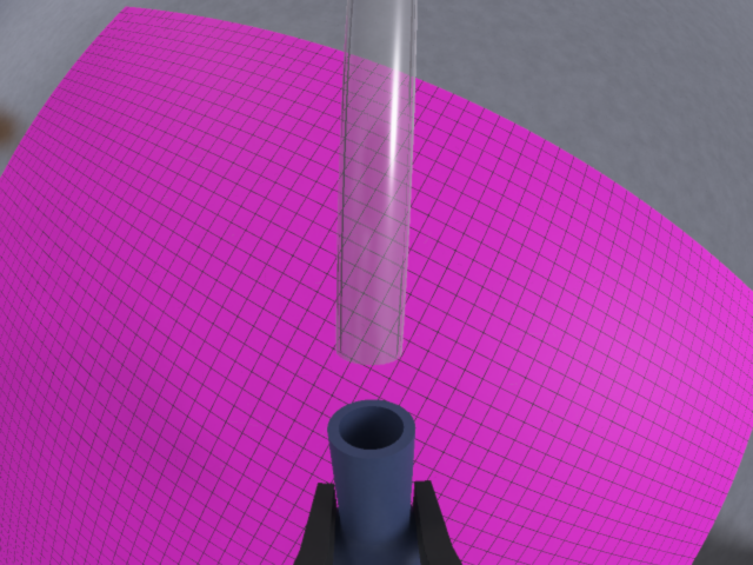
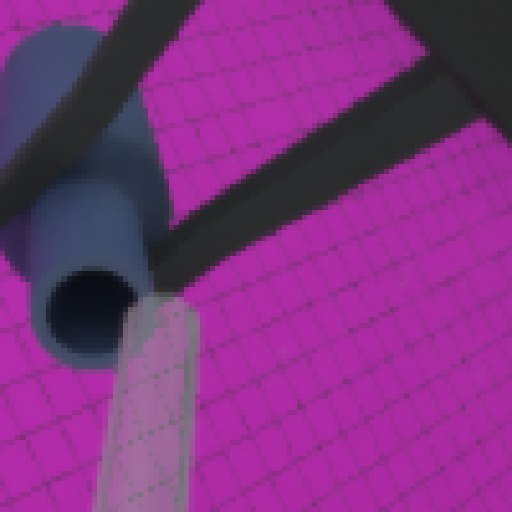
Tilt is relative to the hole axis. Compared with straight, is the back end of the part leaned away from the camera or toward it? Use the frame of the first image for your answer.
Away from the camera
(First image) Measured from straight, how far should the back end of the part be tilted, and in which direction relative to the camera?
6.8°, toward the camera
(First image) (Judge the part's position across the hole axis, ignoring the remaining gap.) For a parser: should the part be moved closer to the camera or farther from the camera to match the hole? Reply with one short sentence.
It should be moved farther from the camera.
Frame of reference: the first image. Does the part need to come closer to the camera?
No.
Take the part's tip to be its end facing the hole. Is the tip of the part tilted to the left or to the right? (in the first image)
The tip is tilted to the left.
